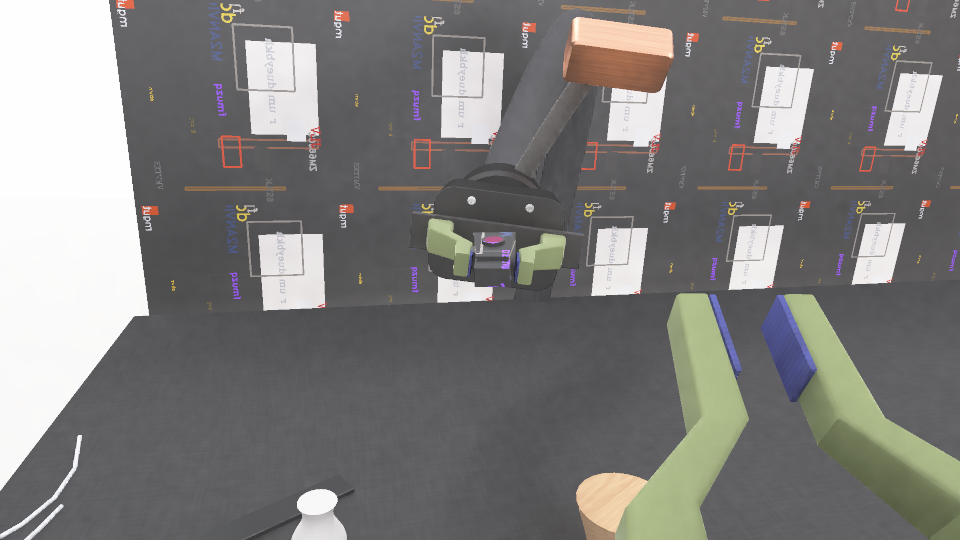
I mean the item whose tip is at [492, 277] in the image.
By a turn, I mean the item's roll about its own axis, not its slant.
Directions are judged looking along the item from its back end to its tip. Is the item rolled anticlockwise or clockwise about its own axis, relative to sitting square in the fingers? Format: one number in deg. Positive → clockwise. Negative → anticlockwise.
+8.8
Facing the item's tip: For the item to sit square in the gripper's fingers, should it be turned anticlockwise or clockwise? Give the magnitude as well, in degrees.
8.8° clockwise
